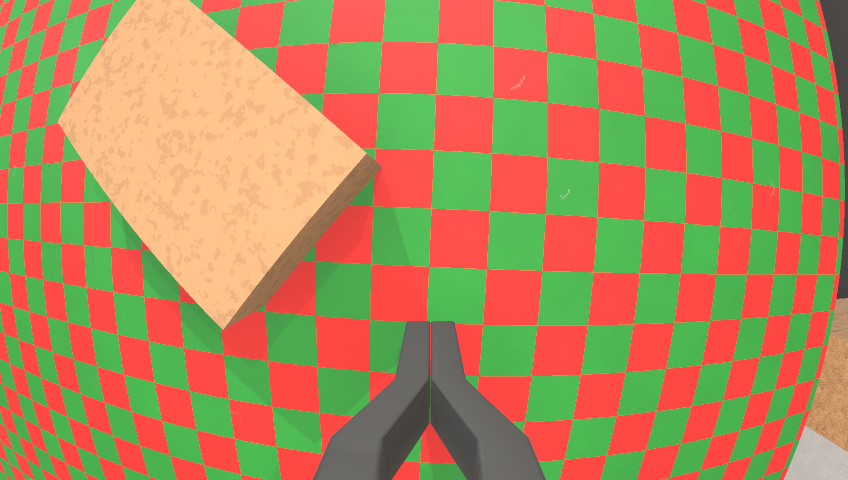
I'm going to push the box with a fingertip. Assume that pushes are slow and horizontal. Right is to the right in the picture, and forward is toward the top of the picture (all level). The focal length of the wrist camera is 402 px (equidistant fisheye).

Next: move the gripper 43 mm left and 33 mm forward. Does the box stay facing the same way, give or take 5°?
Yes

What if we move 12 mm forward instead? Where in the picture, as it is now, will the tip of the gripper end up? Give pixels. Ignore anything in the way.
[430, 309]
